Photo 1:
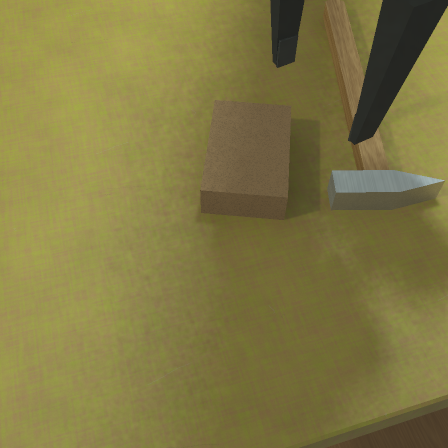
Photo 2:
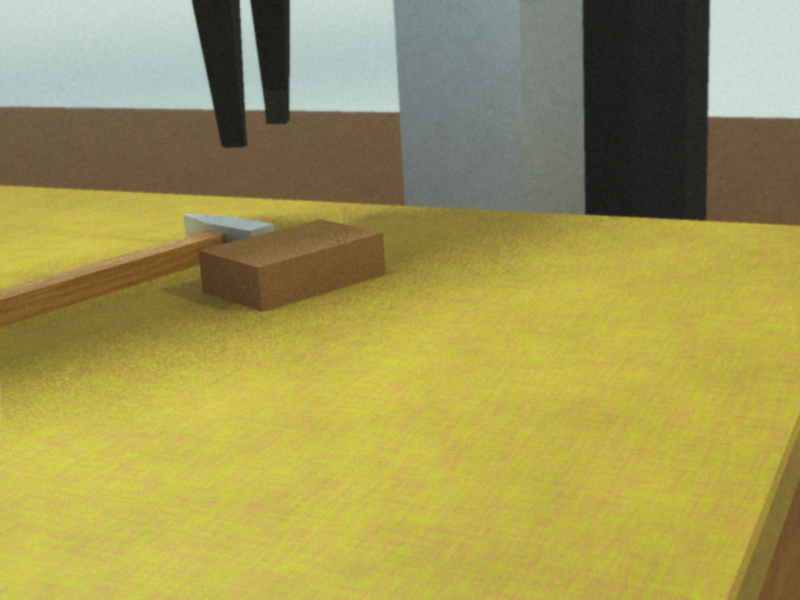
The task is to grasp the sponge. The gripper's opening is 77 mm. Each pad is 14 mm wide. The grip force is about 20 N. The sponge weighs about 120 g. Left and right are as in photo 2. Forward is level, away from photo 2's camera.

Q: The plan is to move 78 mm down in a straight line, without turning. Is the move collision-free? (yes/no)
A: no
